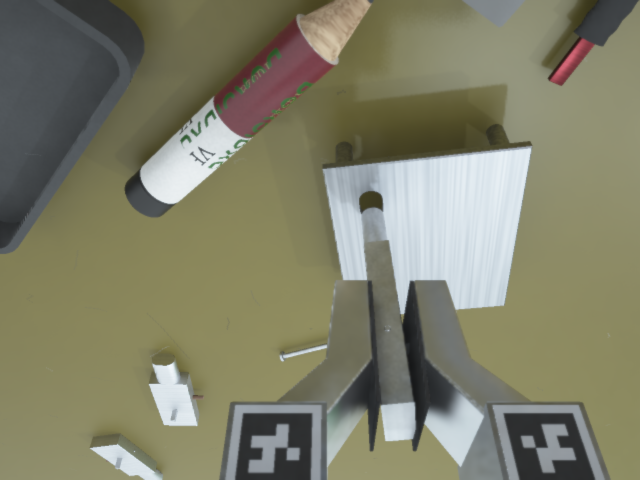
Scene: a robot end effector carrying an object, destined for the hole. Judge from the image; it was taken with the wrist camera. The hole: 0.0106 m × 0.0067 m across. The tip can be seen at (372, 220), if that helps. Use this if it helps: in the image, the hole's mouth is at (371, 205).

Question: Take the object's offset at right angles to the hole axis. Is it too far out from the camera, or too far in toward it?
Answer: Too far out from the camera, 1.6 mm.
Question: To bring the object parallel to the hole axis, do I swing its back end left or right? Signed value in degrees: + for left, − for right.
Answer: 1.4
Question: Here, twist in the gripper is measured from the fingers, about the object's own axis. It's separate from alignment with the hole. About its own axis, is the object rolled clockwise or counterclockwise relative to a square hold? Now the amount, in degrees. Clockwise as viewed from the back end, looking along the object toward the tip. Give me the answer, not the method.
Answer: 7.6° counterclockwise
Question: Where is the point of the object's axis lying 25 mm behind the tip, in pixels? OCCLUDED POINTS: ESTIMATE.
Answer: (382, 291)
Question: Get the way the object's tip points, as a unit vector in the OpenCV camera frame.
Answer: [-0.04, -0.72, 0.69]
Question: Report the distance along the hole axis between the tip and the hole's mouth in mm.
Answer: 4.5 mm
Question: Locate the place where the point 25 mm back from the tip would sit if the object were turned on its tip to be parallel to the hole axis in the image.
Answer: (379, 291)
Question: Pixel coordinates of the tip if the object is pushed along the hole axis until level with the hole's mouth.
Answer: (371, 209)
